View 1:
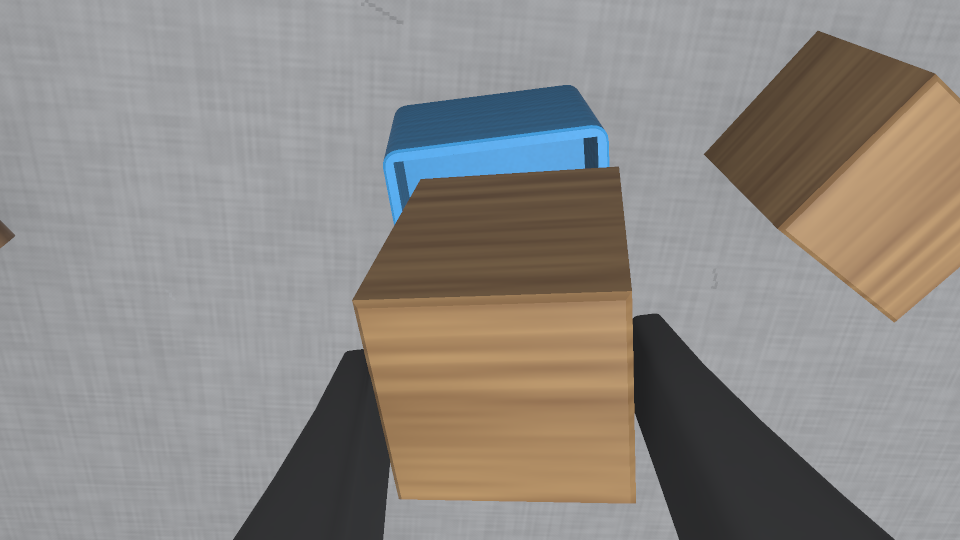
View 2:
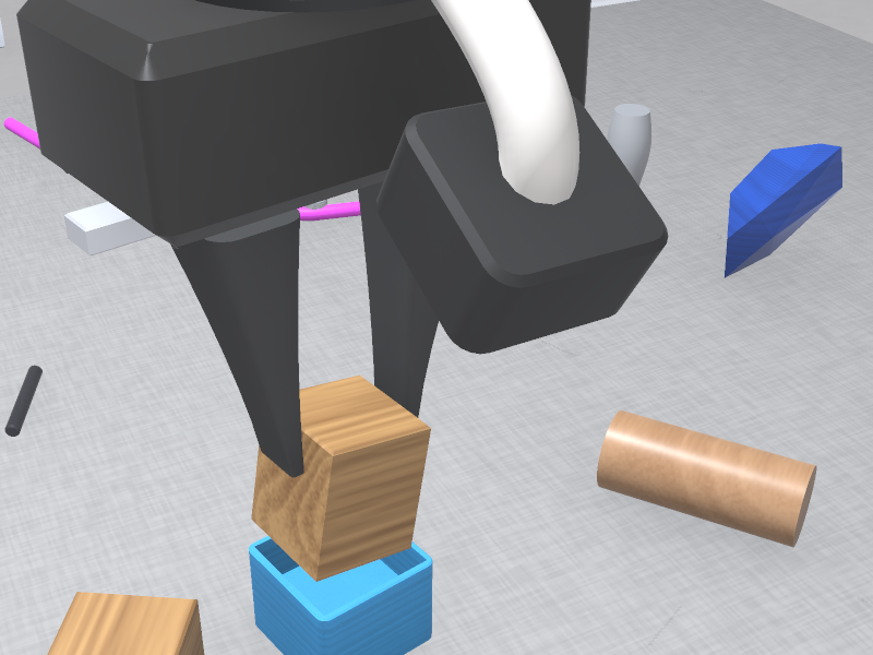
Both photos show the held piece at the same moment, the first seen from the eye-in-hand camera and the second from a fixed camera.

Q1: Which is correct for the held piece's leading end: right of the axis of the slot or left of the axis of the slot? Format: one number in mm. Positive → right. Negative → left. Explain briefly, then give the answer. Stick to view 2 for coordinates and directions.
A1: Leading end at [330, 535], slot at [340, 553]
Gap along the axis ≈ 7.7 mm
Pushed straight in, it lands at [331, 558]
Its miss has a component of 8.5 px left
Scale that way ≈ 3.82 px/mm
Offset = 8.5 / 3.82 = 2.2 mm
Answer: -2.2

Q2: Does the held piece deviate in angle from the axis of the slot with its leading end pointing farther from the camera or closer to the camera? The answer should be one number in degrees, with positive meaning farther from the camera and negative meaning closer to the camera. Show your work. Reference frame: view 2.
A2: If it were straight, the held piece would be seen about 49° from end-on
It's seen about 55° from end-on
Its rear end leans 55 - 49 = 6° farther from the camera, so its leading end points closer to the camera
Answer: -6

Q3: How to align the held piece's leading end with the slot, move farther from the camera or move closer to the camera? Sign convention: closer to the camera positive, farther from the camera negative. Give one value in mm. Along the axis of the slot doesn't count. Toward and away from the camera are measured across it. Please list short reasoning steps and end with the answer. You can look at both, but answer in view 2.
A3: View 2: leading end at [330, 535], slot at [340, 553]
View 1: leading end at [526, 259], slot at [505, 241]
Let g be the gap along the axis, d the offset away from view 2's camera, and s the offset to the right in view 2
s ≈ -2.2 mm
In view 2 it looks 4.6 mm out along the axis: 0.75 g + 0.66 d = 4.6
In view 1 it looks 2.8 mm across the axis (right is positive): -0.59 d - 0.81 s = 2.8
Solving: g = 7.7 mm, d = -1.7 mm
Answer: -1.7
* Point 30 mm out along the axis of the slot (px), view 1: [522, 340]
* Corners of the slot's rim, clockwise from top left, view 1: [393, 162], [597, 136], [604, 311], [424, 333]
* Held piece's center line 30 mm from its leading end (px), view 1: [507, 373]
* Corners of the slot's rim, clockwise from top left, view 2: [254, 546], [353, 498], [426, 560], [324, 615]
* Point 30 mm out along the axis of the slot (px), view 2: [336, 462]
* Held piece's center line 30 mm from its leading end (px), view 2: [344, 436]
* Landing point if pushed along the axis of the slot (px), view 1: [521, 238]

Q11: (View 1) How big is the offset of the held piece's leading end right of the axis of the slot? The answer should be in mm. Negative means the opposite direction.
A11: 2.8
